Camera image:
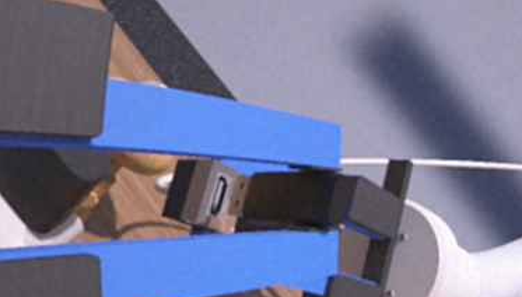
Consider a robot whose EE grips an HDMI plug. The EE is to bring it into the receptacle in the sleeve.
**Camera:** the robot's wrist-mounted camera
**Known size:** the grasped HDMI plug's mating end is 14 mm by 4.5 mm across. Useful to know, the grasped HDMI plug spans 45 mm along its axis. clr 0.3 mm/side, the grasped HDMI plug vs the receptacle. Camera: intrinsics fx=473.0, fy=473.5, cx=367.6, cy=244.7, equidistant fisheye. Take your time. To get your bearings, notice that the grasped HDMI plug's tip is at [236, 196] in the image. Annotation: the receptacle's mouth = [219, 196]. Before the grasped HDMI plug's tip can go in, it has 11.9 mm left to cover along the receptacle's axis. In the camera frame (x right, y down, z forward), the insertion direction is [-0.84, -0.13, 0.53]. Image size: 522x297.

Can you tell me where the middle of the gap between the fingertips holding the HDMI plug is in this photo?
[329, 199]

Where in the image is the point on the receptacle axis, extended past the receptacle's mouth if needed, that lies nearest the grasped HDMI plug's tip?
[240, 198]

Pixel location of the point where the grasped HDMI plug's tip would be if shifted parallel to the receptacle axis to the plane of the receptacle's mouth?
[214, 194]

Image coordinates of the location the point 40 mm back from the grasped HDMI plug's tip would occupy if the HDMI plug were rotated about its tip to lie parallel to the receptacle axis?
[326, 205]

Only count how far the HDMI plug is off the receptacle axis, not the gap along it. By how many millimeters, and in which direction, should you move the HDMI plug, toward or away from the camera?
2 mm away from the camera

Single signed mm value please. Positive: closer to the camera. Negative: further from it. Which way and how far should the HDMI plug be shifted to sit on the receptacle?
-2

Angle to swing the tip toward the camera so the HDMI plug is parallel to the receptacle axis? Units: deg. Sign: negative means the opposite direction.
1.1

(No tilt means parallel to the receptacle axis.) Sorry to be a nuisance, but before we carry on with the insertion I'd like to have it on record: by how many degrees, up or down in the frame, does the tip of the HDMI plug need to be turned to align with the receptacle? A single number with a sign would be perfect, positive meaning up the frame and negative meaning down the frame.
+2.7°

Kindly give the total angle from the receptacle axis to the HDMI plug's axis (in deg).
2.9 degrees
